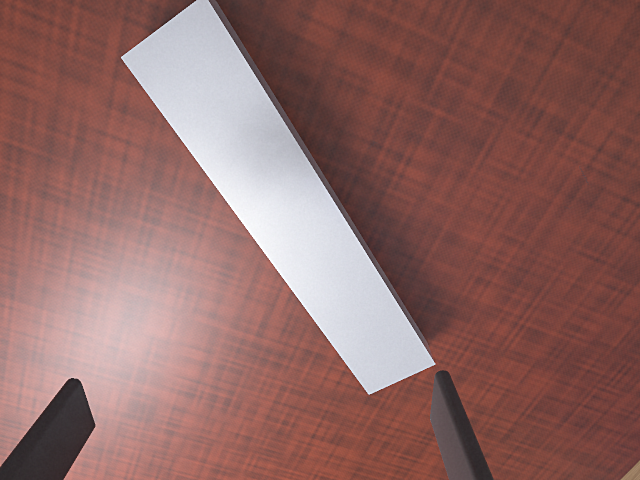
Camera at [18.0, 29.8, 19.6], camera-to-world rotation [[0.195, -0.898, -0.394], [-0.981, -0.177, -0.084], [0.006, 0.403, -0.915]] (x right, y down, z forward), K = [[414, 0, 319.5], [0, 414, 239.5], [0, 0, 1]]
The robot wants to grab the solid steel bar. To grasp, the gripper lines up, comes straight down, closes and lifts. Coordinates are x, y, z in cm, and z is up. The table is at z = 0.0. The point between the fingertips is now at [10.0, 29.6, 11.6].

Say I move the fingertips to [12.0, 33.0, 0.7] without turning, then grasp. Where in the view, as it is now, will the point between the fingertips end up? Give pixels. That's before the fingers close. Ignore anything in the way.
[224, 180]

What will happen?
A finger hits the solid steel bar on the way in.

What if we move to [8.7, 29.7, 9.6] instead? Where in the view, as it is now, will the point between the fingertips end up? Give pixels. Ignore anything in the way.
[260, 380]

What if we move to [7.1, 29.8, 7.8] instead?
[259, 378]

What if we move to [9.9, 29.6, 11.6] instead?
[260, 399]

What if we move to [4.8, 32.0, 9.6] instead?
[179, 457]

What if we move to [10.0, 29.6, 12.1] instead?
[259, 412]

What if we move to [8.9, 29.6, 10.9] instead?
[258, 408]

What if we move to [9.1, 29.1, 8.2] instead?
[285, 343]
